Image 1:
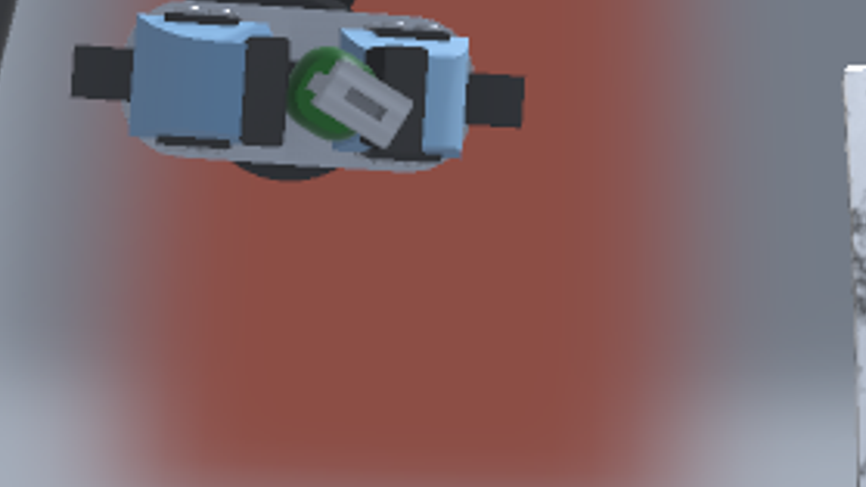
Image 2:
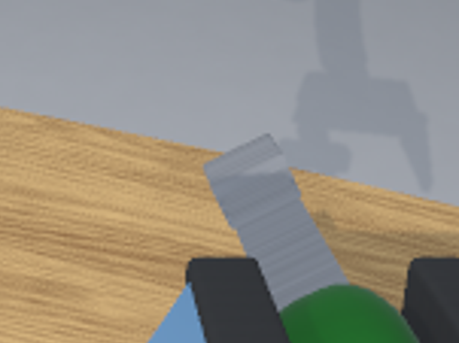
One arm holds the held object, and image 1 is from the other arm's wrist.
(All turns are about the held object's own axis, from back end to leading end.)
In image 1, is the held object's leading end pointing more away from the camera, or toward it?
Toward
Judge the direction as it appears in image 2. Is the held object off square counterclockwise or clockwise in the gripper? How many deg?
Counterclockwise, 28°
